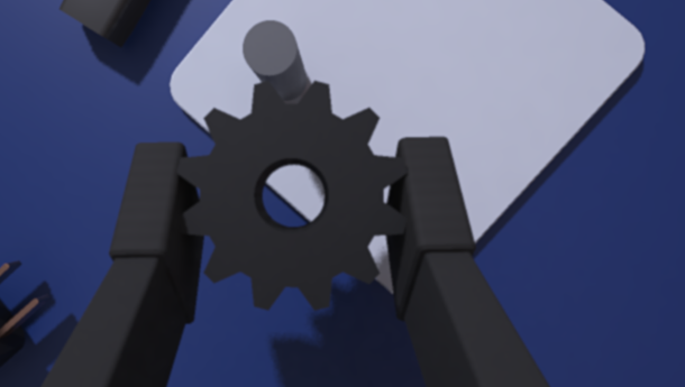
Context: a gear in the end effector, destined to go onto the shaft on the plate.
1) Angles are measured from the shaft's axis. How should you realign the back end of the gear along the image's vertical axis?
Tilt it down
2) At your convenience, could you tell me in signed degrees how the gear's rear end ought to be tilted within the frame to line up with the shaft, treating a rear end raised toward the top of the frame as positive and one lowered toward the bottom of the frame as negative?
-1.6°
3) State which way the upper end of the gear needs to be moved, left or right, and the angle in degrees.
Left, 4.1 degrees
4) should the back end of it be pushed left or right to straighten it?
left
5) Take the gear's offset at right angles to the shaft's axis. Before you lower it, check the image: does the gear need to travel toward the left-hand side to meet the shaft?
Yes
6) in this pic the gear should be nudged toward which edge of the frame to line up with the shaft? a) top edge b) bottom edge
a
